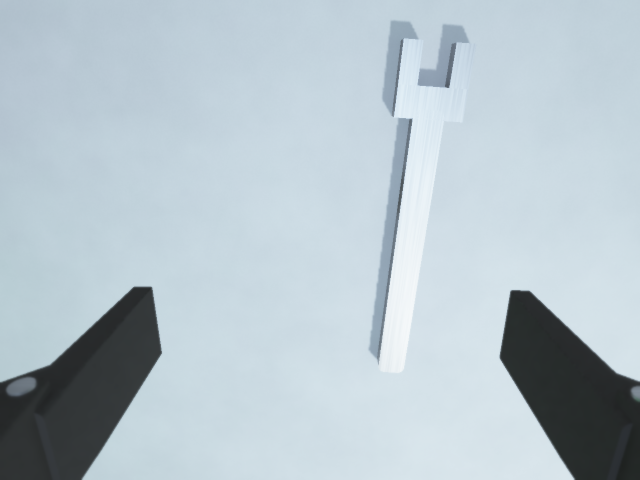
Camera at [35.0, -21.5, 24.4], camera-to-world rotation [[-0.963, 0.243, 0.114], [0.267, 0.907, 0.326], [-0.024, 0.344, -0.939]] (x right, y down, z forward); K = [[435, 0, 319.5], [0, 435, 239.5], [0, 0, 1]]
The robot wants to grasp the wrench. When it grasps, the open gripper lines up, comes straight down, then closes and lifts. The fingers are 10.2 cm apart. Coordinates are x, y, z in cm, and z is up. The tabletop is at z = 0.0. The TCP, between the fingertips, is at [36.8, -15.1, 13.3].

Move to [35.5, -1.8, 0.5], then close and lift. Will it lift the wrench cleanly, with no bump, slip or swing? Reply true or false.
false

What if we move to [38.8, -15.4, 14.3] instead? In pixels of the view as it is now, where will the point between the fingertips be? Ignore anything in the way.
[255, 350]

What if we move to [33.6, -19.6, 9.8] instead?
[388, 129]

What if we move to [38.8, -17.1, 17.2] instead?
[205, 363]

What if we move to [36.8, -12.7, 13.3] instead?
[349, 387]
